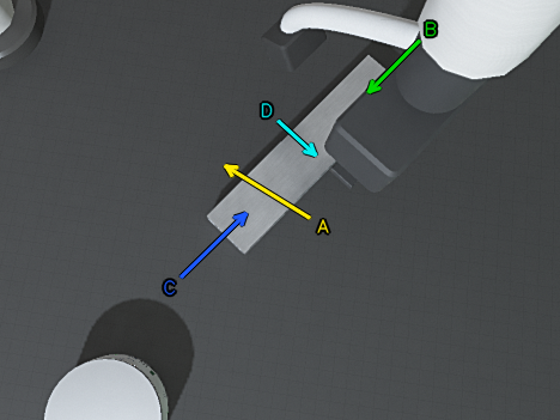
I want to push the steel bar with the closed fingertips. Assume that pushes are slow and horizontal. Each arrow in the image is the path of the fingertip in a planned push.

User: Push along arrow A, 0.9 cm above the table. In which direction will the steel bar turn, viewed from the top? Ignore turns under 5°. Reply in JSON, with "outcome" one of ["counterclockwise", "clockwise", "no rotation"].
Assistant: {"outcome": "clockwise"}
